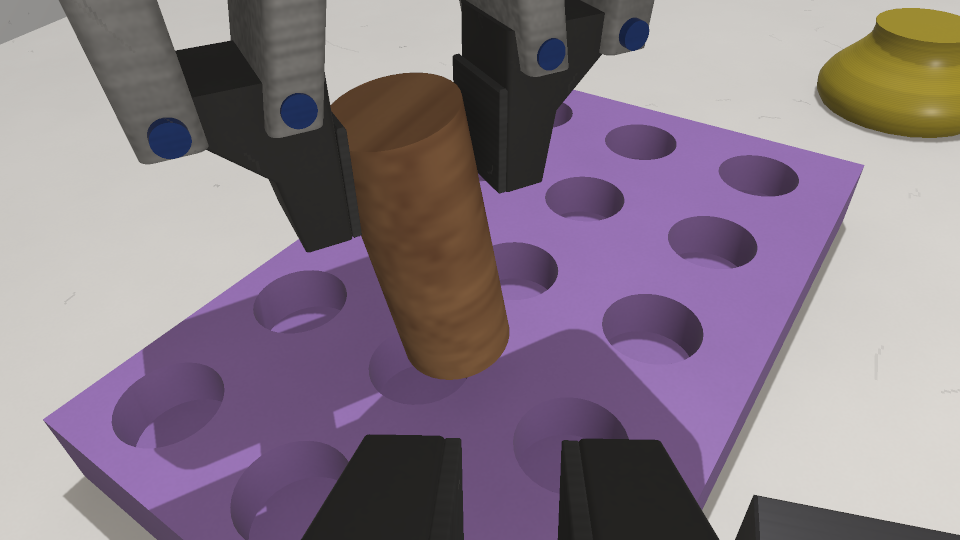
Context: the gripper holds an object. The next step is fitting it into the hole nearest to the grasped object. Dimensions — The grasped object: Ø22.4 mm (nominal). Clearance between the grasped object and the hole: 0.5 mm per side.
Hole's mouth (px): [420, 363]
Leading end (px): [456, 336]
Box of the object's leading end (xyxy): [405, 297, 509, 379]
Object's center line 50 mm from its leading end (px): [398, 135]
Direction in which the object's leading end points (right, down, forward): [0.16, 0.70, 0.69]
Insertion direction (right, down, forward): [0.03, 0.76, 0.65]
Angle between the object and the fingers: 10 degrees
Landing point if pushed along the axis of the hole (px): [460, 374]
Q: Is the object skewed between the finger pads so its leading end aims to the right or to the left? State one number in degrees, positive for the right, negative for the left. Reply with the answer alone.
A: 10
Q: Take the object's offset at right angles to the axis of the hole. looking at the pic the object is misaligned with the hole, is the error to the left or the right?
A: to the right
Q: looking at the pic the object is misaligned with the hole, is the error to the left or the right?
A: to the right
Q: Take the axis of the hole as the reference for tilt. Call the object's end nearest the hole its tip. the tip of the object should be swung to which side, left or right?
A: left
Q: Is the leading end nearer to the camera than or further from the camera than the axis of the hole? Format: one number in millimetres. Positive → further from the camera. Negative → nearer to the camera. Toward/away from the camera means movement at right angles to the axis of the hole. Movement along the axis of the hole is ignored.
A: -4.8
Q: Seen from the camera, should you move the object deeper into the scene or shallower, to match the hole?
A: Deeper
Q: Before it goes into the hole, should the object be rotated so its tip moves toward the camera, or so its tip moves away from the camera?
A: It should be rotated so its tip moves toward the camera.
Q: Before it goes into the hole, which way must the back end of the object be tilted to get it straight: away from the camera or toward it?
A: The back end must be tilted 3° away from the camera.
